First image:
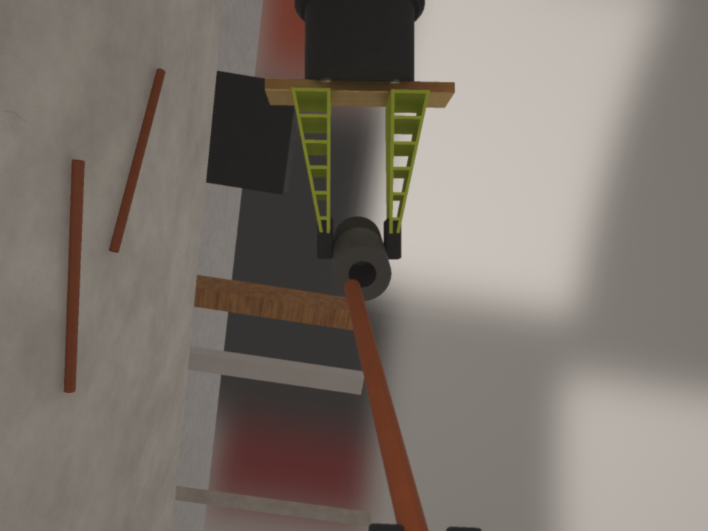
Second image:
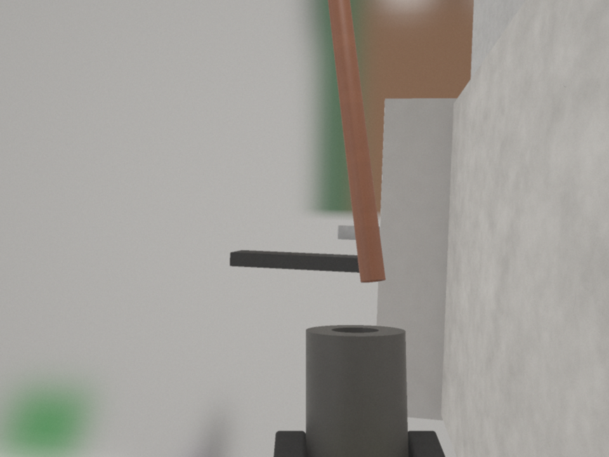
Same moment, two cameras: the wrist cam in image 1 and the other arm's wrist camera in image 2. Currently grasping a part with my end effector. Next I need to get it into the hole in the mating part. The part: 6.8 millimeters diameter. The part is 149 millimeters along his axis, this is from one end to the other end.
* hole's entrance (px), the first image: (362, 274)
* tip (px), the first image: (351, 286)
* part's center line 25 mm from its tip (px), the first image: (359, 317)
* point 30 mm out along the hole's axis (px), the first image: (366, 301)
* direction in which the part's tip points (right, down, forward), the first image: [-0.12, -0.44, 0.89]
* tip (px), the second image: (373, 281)
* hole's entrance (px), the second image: (355, 329)
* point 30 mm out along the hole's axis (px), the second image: (353, 217)
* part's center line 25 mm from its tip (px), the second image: (362, 192)
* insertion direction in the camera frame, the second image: [0.00, 0.99, -0.11]
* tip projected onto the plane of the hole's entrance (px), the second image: (373, 329)
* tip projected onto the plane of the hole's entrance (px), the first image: (350, 275)
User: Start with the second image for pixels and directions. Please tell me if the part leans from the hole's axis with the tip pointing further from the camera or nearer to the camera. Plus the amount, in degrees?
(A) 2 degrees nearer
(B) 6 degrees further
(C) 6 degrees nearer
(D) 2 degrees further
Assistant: C
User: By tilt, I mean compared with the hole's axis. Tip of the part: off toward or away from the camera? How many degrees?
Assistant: Toward, 6°
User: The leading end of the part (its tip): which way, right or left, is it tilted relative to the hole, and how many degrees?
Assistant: Right, 6°
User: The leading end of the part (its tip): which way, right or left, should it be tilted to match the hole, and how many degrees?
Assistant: Left, 6°
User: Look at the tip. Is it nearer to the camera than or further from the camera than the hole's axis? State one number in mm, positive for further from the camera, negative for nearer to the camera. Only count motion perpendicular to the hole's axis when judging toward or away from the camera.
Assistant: 1
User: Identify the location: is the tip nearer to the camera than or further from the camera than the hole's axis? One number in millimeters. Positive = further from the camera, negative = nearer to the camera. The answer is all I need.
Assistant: 1
